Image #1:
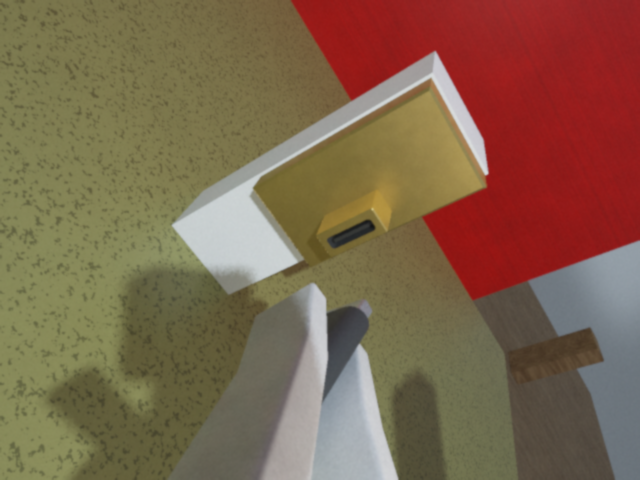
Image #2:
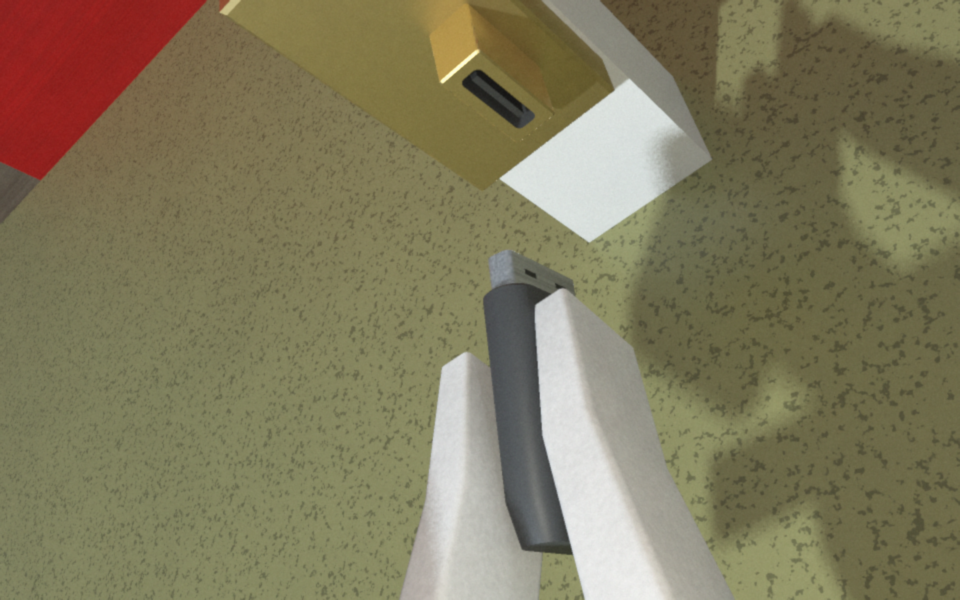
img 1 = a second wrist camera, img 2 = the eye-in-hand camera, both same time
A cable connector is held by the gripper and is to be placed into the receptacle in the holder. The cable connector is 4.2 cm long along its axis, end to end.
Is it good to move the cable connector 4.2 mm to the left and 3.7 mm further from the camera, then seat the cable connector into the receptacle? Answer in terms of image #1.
No. Tilt the cable connector's back end 13 deg to the right and 3 deg further from the camera, pivoting on its tip. Then make that move, and slide it straight in.
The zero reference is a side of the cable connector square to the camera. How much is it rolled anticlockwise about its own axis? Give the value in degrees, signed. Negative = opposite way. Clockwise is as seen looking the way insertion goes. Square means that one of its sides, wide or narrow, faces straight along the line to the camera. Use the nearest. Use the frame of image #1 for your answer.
-29
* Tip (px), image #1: [342, 314]
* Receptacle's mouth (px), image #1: [350, 234]
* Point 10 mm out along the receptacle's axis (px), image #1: [345, 249]
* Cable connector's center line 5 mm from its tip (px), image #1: [334, 323]
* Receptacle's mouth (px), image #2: [499, 100]
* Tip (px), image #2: [531, 269]
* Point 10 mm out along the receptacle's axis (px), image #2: [509, 135]
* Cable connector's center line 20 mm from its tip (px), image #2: [549, 391]
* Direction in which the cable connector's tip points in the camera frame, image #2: [-0.10, -0.90, 0.42]
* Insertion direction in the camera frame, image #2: [-0.17, -0.78, 0.60]
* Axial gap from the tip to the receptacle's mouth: 45.6 mm
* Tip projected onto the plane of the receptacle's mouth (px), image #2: [482, 82]
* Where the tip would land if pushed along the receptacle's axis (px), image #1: [365, 228]
